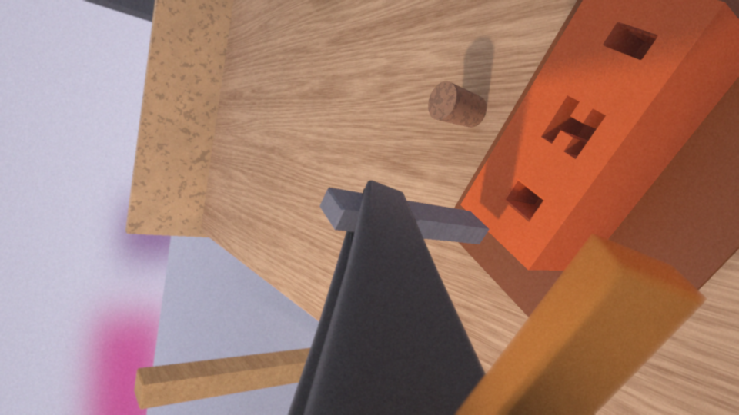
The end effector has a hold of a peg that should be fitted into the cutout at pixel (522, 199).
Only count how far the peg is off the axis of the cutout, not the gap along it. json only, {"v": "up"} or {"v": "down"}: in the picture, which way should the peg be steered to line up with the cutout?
{"v": "up"}
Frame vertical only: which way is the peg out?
Toward the bottom
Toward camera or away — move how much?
17 mm toward the camera.
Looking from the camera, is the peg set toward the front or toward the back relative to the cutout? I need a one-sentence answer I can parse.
It is set toward the back.
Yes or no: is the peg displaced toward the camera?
No
